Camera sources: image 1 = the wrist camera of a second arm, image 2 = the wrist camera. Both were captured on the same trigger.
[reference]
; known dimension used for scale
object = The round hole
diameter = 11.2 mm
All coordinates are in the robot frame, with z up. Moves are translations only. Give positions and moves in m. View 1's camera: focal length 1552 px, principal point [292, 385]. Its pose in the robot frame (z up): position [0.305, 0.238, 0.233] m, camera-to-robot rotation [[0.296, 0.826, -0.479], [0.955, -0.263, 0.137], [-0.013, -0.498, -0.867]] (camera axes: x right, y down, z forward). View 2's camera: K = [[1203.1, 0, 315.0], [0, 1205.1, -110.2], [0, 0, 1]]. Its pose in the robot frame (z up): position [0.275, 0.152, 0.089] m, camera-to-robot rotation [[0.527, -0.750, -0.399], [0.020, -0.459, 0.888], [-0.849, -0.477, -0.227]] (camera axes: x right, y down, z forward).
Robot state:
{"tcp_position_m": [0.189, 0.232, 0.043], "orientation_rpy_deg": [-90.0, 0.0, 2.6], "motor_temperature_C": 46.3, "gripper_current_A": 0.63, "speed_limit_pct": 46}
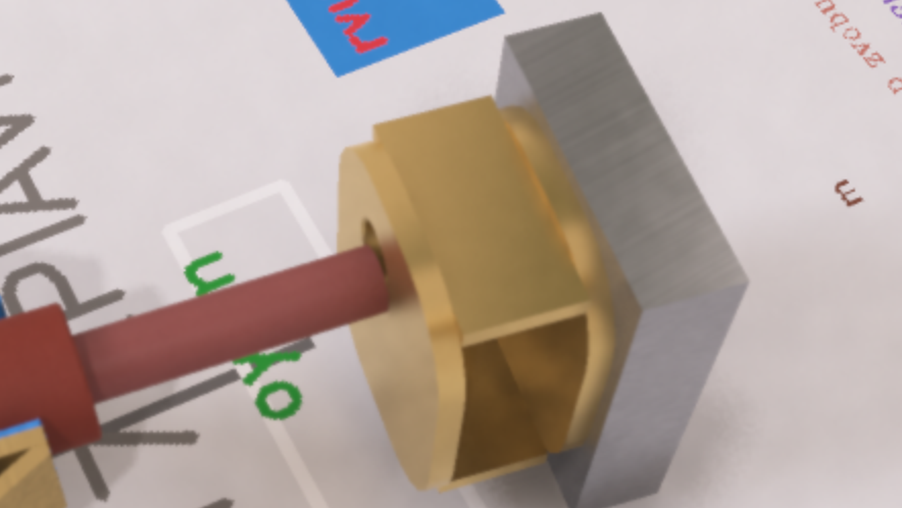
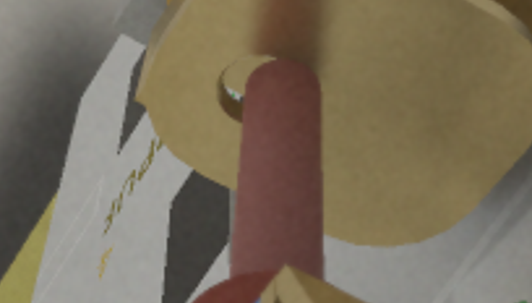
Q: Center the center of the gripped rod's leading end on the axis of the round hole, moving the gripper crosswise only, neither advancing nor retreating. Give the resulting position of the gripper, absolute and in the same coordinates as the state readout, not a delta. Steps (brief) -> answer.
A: Now at [0.189, 0.232, 0.043]
Move by [-0.002, 0.000, 0.002]
x: 0.189 - 0.002 = 0.187
y: 0.232 + 0.000 = 0.232
z: 0.043 + 0.002 = 0.045
Answer: [0.187, 0.232, 0.045]
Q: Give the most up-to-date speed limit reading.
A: 46%
